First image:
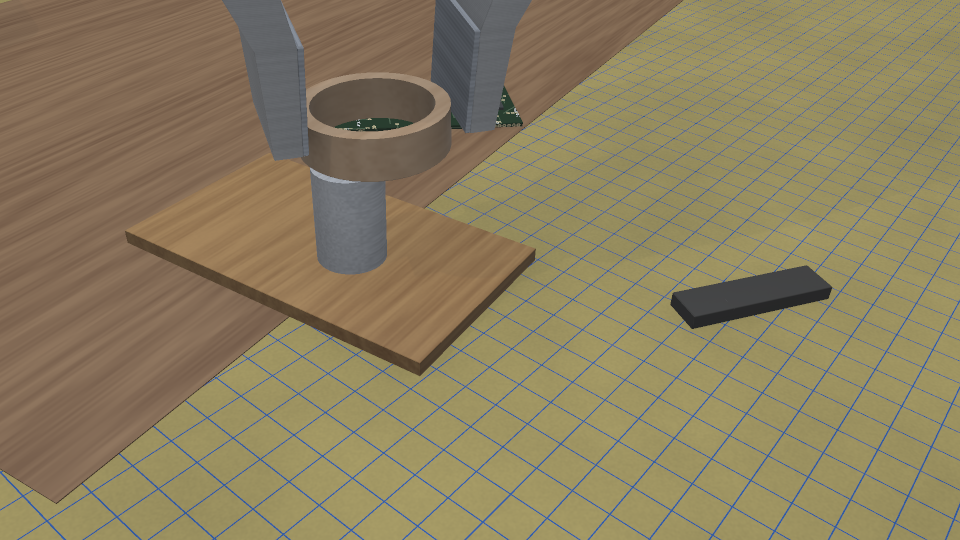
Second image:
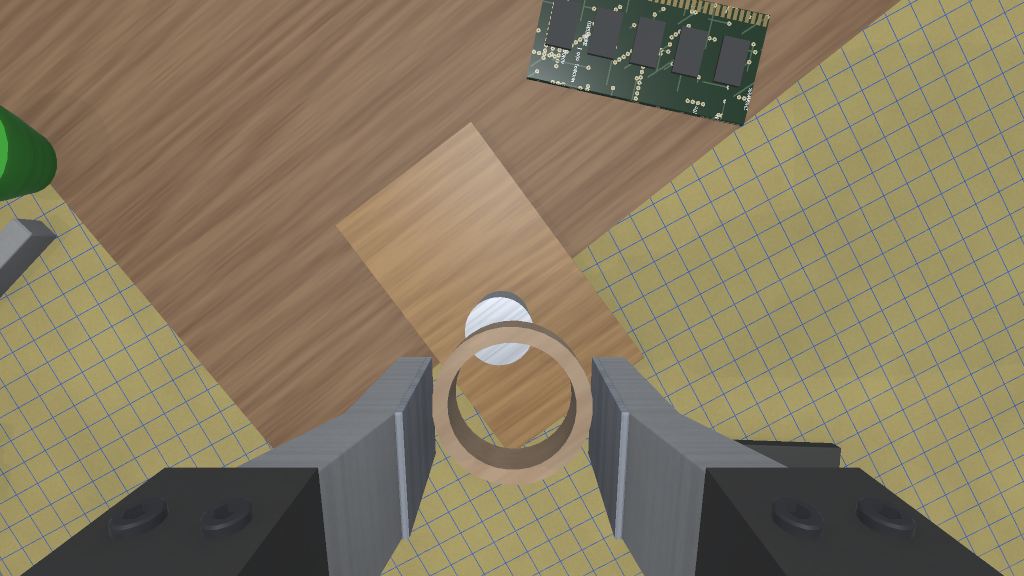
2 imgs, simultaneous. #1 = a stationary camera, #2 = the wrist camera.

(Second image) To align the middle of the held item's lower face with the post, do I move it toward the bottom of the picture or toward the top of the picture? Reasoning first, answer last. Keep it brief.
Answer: Leading end at (513, 392), post at (499, 331)
Gap along the axis ≈ 11.3 mm
Pushed straight on, it lands at (513, 378)
Its miss has a component of 47.6 px toward the bottom of the picture
Scale that way ≈ 3.68 px/mm
Offset = 47.6 / 3.68 = 12.9 mm
Final answer: Up
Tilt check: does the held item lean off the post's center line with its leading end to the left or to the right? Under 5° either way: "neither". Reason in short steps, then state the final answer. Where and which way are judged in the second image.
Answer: Leading end at (513, 392)
10 mm back along its center line: (511, 406)
If it were straight, that would be at (513, 406)
The difference has a component of 1.7 px to the left
At about 4.61 px/mm, that's 1.7 / 4.61 = 0.4 mm
Its back end leans asin(0.4 / 10) = 2° that way, so its leading end points to the right
Final answer: neither
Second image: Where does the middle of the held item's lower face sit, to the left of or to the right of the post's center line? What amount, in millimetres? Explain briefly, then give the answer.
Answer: Leading end at (513, 392), post at (499, 331)
Gap along the axis ≈ 11.3 mm
Pushed straight on, it lands at (513, 378)
Its miss has a component of 13.8 px to the right
Scale that way ≈ 3.72 px/mm
Offset = 13.8 / 3.72 = 3.7 mm
Final answer: Right, 3.7 mm
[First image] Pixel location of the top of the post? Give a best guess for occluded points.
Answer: (347, 165)
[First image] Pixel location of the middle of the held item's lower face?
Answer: (375, 144)
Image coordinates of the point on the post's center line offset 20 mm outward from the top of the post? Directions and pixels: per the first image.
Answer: (343, 89)
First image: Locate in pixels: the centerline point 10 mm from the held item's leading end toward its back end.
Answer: (372, 104)
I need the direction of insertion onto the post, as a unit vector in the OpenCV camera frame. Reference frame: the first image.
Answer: [-0.05, 0.82, 0.57]
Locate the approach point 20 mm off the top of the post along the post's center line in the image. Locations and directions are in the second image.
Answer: (496, 346)
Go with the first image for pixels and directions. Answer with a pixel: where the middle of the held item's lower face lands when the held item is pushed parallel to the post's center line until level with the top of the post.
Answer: (376, 187)
